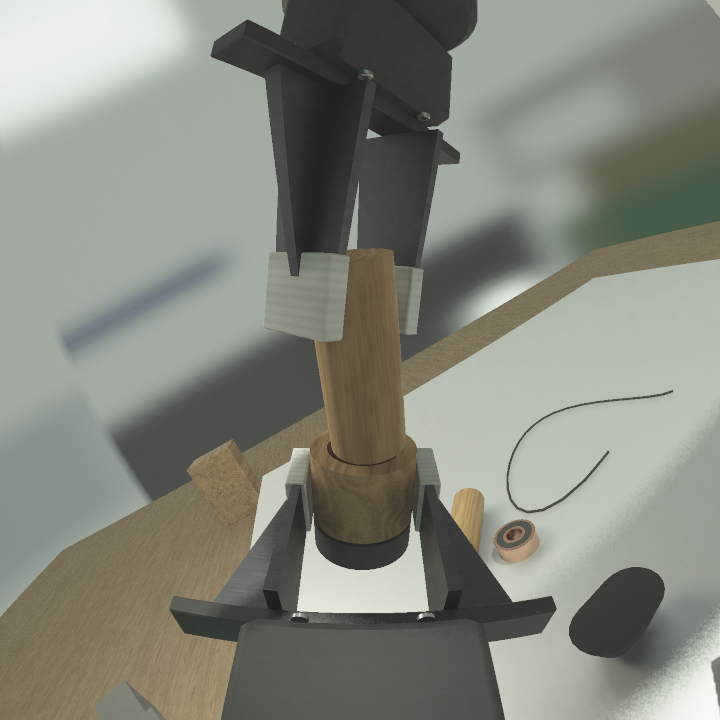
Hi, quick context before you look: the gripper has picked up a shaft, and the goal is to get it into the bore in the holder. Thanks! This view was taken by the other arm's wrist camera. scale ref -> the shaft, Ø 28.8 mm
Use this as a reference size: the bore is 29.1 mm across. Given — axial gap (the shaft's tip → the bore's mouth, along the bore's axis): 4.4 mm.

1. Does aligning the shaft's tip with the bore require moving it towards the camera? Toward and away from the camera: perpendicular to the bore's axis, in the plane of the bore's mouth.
no
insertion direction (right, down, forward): [-0.01, 0.96, 0.29]
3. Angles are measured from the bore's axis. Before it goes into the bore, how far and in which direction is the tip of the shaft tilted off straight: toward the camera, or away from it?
7° away from the camera
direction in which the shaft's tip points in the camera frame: [0.10, 0.91, 0.40]
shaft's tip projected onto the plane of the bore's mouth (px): (368, 451)
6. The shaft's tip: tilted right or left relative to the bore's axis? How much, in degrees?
6° right
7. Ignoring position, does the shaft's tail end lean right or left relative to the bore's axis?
left
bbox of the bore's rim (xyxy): [326, 430, 399, 465]
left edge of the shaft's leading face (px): (331, 443)
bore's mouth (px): (363, 446)
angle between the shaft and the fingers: 16°
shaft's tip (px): (368, 441)
